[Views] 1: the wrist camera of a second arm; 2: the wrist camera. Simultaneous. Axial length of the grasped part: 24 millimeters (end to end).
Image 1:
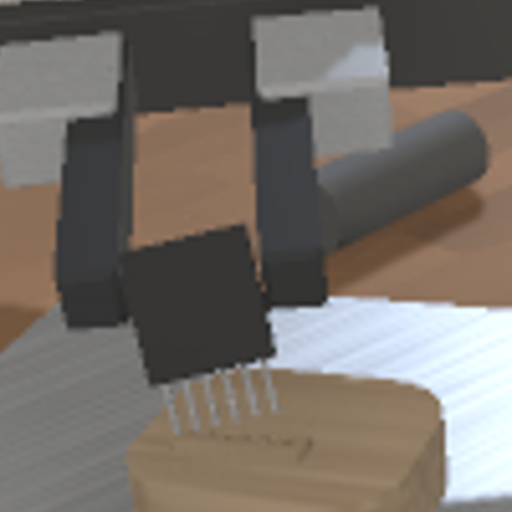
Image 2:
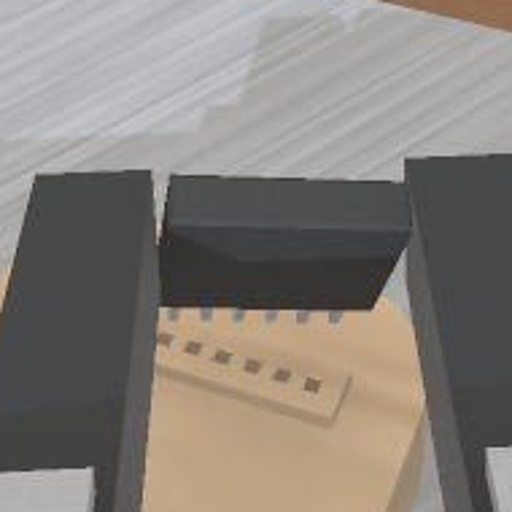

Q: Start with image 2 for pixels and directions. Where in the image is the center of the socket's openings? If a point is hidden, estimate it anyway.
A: (237, 360)
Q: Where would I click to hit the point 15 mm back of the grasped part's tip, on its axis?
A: (276, 249)
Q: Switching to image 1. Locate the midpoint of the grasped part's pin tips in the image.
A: (227, 423)
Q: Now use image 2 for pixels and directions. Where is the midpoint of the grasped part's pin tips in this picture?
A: (253, 317)
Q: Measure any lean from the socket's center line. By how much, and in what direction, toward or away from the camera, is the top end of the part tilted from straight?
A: 20° toward the camera
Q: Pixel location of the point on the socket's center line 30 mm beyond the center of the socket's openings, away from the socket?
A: (217, 89)
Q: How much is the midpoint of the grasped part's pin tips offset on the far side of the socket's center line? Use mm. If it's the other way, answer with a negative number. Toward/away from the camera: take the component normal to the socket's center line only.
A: 1.7
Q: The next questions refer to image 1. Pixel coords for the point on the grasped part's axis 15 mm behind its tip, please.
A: (198, 307)
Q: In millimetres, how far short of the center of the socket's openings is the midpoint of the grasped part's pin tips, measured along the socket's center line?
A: 3.1 mm
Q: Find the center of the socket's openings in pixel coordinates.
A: (241, 437)
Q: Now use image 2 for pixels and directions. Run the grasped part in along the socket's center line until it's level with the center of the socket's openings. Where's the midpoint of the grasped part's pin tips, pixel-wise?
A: (255, 341)
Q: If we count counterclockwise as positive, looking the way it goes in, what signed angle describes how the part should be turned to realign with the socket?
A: -23°
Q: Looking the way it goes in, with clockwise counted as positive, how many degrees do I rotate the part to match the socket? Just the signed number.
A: +23
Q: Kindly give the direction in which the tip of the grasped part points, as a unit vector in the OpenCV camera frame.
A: [-0.14, 0.52, 0.84]
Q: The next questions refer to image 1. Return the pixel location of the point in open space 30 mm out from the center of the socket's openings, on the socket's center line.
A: (213, 217)
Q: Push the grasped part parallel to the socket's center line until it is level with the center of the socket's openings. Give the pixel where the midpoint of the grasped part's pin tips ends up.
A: (230, 445)
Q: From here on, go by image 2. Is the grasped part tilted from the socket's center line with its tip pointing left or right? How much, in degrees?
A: 7 deg left
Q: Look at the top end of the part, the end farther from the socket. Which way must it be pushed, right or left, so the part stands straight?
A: Left
